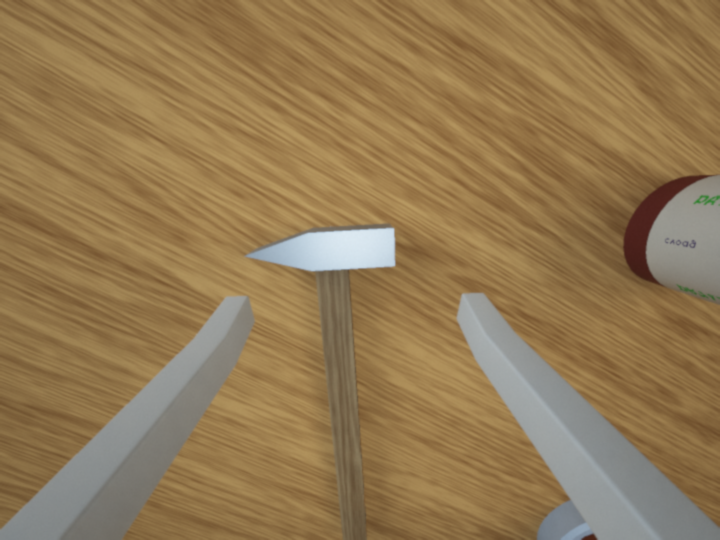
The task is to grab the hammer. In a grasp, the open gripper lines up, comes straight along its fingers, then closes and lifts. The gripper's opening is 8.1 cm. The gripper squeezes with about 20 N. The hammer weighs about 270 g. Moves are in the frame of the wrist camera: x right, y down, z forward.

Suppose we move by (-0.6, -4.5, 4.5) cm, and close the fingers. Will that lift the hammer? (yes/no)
no

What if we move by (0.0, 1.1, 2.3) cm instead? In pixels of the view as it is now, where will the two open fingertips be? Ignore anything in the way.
(270, 326) and (442, 323)
